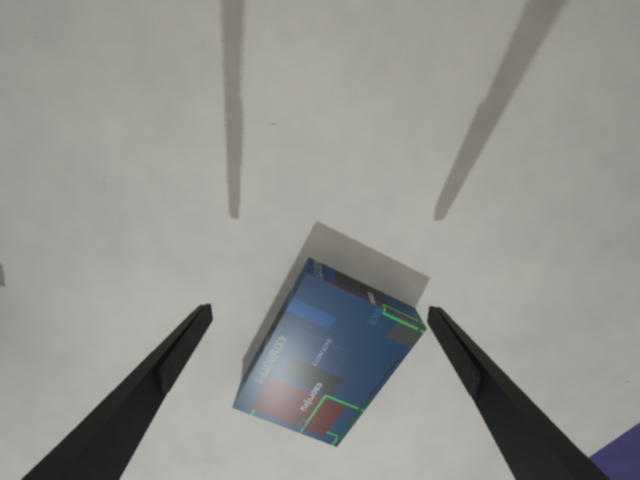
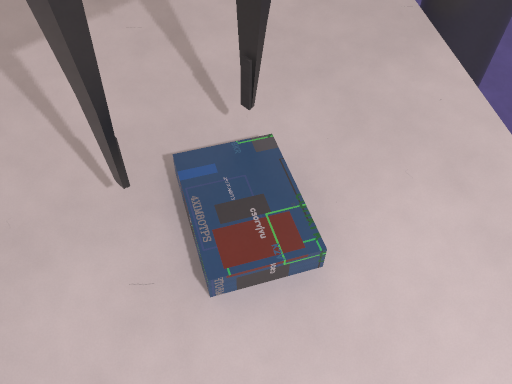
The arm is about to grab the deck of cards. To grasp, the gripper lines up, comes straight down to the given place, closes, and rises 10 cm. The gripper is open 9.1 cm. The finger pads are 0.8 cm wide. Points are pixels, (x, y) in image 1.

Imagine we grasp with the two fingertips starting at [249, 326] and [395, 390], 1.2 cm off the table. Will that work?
Yes
